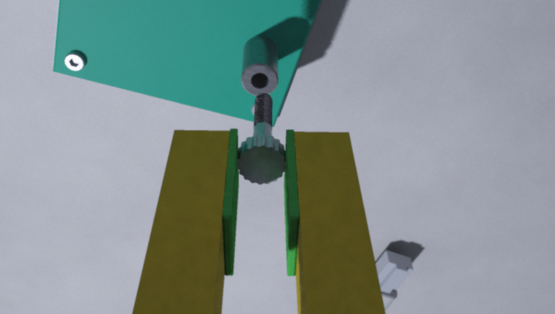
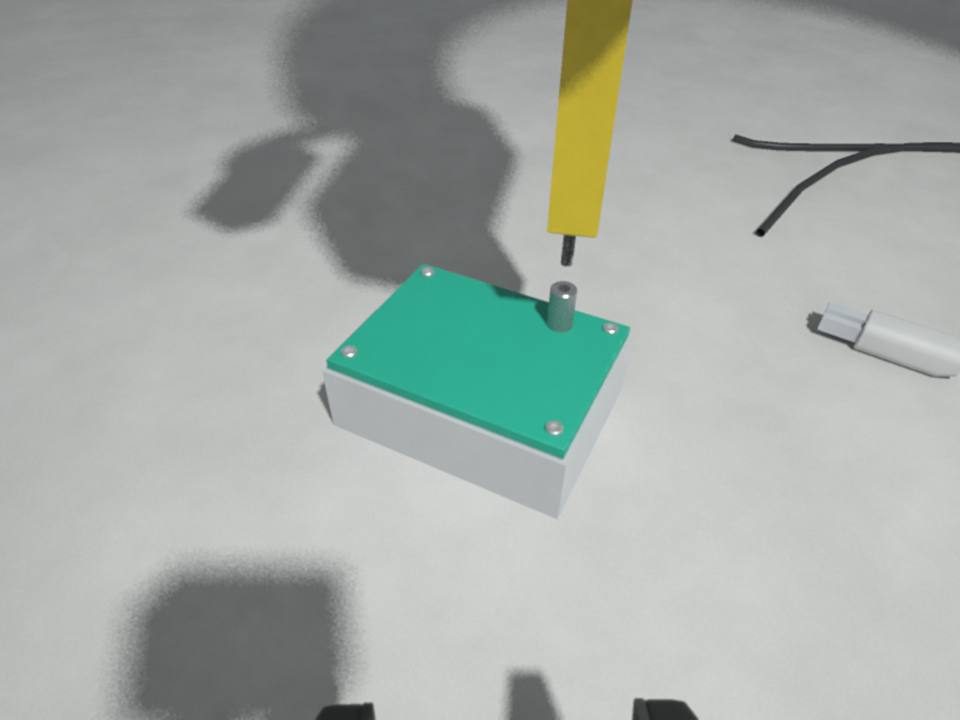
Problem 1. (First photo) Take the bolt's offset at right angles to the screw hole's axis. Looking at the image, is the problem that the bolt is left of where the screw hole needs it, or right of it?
It's right of it.

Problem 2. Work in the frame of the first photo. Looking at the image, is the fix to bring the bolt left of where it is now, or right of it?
The fix is to bring it left.

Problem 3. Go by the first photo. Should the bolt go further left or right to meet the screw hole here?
left
